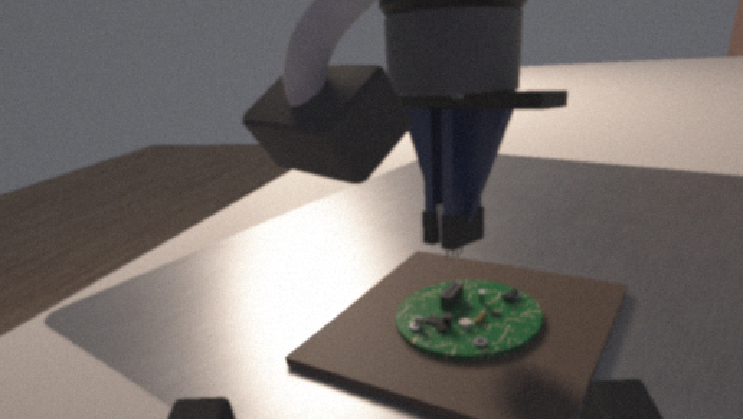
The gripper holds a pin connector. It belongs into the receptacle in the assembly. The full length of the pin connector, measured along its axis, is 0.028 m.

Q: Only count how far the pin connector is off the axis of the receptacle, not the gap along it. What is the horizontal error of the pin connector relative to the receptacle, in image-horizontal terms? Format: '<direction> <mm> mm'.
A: right 2.4 mm
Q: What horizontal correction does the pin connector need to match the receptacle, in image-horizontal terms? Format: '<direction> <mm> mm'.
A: left 2.4 mm
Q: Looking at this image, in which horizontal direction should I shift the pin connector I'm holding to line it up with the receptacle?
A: To the left.
